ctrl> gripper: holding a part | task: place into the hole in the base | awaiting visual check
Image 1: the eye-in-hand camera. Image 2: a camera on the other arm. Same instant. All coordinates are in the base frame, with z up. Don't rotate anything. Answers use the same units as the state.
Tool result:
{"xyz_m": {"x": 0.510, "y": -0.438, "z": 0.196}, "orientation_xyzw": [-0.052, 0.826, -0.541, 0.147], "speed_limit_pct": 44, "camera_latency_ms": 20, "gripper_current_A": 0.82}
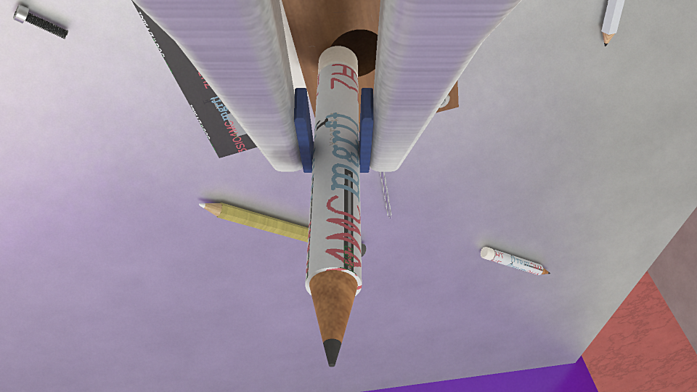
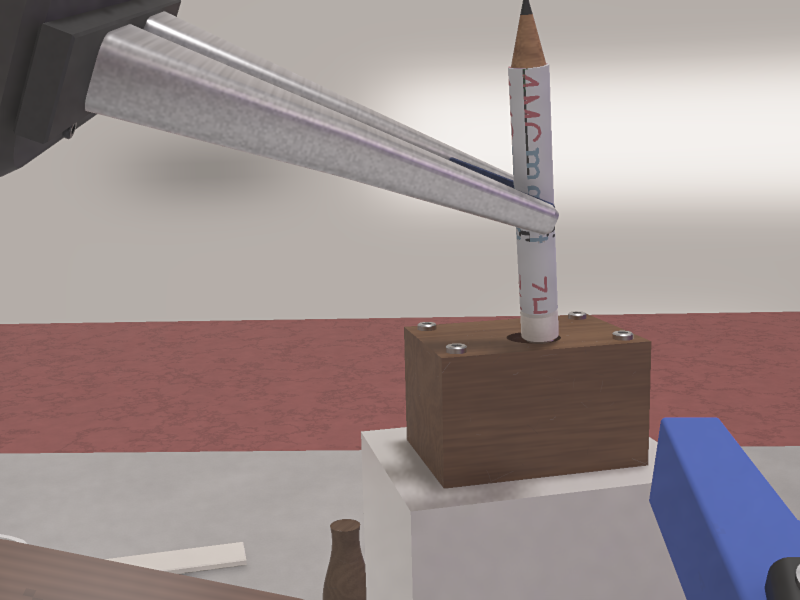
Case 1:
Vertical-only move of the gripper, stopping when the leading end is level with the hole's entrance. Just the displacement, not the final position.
{"x": 0.000, "y": 0.000, "z": -0.001}
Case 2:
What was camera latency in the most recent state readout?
20 ms
